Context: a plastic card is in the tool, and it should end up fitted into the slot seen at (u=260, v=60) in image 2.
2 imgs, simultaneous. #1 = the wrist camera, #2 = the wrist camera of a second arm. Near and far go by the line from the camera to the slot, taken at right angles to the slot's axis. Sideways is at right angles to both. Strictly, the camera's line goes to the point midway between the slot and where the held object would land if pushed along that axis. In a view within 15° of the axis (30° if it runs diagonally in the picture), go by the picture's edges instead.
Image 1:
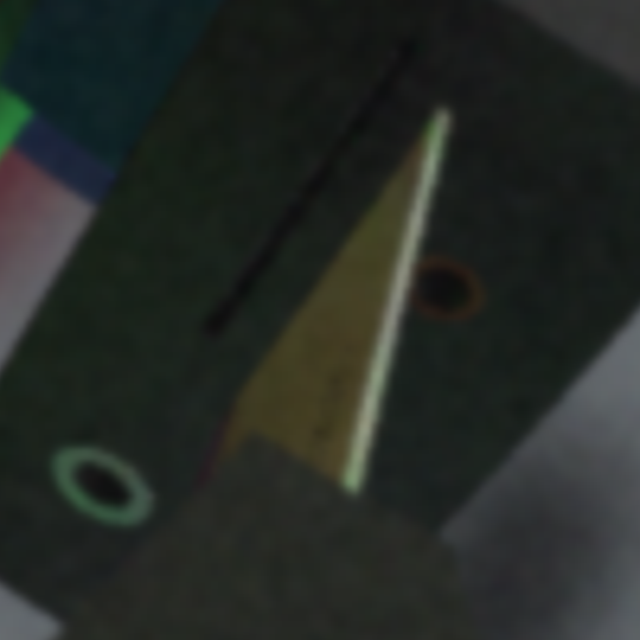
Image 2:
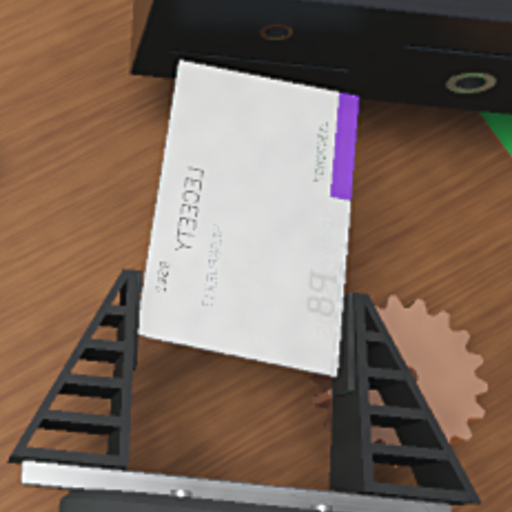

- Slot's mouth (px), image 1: [302, 201]
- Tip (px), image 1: [324, 282]
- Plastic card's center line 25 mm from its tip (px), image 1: [281, 414]
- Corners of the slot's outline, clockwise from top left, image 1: [403, 44], [414, 51], [216, 334], [206, 328]
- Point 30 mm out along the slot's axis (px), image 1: [213, 353]
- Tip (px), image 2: [268, 79]
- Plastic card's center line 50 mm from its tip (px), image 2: [250, 231]
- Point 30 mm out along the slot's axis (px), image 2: [258, 151]
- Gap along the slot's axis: 9 mm
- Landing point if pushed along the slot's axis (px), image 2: [269, 51]
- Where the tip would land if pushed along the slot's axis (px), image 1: [347, 238]

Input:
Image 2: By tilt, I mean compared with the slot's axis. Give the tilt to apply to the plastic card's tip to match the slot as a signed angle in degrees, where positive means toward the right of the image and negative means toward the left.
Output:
-5°

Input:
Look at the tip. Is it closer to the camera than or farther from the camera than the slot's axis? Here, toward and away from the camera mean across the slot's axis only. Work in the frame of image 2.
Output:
Closer

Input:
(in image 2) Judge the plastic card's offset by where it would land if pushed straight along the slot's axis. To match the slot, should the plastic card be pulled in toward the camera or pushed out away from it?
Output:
Pushed out

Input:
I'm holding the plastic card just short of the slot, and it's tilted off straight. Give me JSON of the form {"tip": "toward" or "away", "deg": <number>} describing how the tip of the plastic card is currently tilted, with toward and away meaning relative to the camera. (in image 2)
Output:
{"tip": "away", "deg": 5}

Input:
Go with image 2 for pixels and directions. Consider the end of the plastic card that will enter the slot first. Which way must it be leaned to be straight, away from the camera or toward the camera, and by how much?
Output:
Toward the camera, 5°

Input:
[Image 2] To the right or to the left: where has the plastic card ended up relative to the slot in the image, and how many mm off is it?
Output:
To the right, 3 mm

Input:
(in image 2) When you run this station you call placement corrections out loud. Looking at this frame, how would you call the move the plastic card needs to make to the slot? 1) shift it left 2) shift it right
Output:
1
